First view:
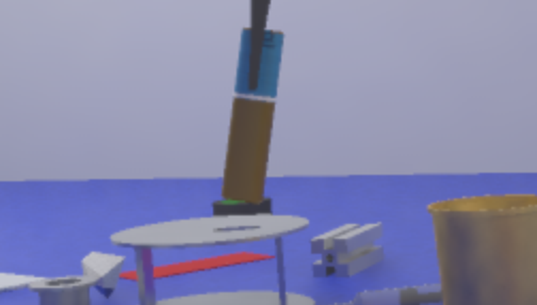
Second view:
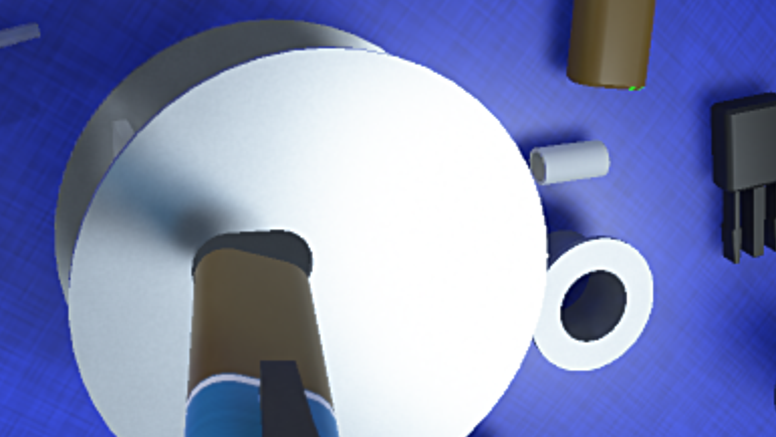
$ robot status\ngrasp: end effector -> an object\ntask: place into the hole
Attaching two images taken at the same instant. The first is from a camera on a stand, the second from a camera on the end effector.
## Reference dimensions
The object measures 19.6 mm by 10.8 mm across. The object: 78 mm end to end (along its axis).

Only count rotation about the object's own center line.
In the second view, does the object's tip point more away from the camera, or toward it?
away
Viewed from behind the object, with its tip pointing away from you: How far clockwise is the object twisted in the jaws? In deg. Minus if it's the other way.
15
